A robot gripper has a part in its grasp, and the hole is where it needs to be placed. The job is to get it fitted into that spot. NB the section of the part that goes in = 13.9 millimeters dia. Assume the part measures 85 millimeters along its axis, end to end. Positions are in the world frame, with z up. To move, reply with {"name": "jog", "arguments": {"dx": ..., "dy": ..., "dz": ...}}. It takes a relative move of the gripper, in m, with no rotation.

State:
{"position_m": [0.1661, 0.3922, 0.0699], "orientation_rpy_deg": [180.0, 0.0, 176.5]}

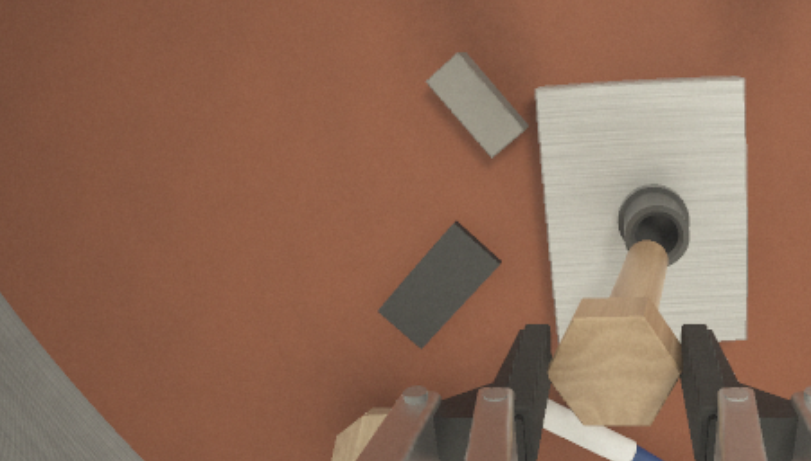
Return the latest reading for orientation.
[180.0, 0.0, 176.5]
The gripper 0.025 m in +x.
{"name": "jog", "arguments": {"dx": 0.0250, "dy": 0.0000, "dz": 0.0000}}
